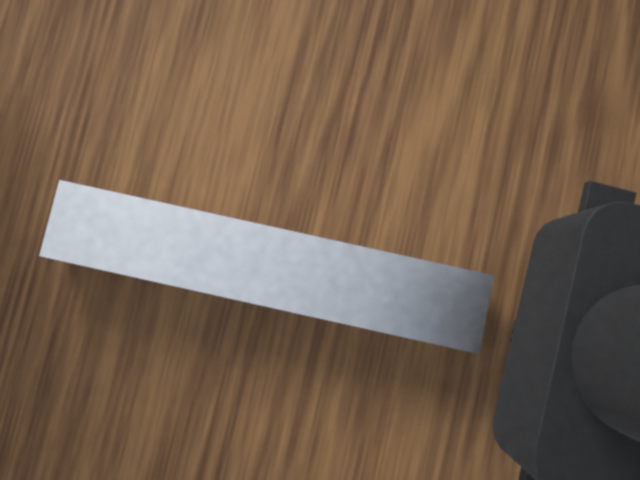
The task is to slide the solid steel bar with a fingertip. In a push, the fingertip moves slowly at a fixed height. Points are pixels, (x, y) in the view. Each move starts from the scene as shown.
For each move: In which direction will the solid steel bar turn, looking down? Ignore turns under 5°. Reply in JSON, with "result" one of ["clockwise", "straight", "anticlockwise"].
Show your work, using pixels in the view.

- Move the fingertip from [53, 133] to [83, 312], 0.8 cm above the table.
Center of mass: [269, 266]
Looking along the push, its line passes 10.1 cm right of the center of mass.
Pushing on the right turns it counterclockwise.
Answer: {"result": "anticlockwise"}

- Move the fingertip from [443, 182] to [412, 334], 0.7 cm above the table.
Center of mass: [269, 266]
Looking along the push, its line passes 8.1 cm left of the center of mass.
Pushing on the left turns it clockwise.
Answer: {"result": "clockwise"}

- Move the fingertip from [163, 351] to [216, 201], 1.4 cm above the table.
Center of mass: [269, 266]
Looking along the push, its line passes 3.7 cm left of the center of mass.
Pushing on the left turns it clockwise.
Answer: {"result": "clockwise"}

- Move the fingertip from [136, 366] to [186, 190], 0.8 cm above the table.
Center of mass: [269, 266]
Looking along the push, its line passes 5.4 cm left of the center of mass.
Pushing on the left turns it clockwise.
Answer: {"result": "clockwise"}

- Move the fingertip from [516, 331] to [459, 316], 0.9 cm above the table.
Center of mass: [269, 266]
The line of the push goes through the center of mass.
That leaves almost no lever to turn it.
Answer: {"result": "straight"}

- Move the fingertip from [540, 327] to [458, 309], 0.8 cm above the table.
Center of mass: [269, 266]
The line of the push goes through the center of mass.
That leaves almost no lever to turn it.
Answer: {"result": "straight"}
